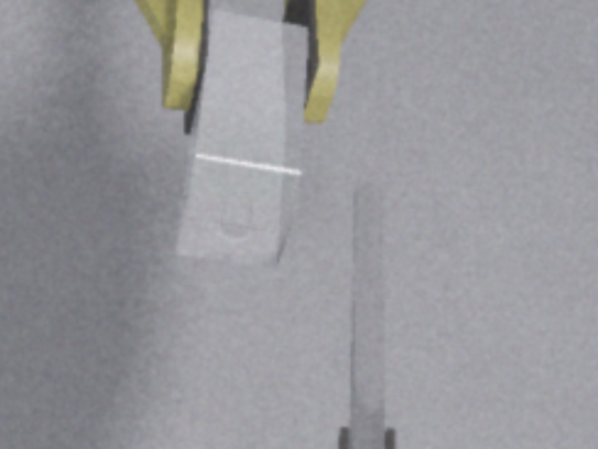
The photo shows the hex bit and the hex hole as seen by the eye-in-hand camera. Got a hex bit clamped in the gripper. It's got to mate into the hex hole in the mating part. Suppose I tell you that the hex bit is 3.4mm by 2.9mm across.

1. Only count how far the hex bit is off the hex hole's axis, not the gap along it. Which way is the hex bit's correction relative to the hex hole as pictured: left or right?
Left
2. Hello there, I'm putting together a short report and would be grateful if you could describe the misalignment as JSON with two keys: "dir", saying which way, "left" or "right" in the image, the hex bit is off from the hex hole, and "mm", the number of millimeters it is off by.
{"dir": "right", "mm": 14.6}
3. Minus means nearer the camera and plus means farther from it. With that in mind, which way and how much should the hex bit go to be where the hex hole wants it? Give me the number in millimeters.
+13.6 mm
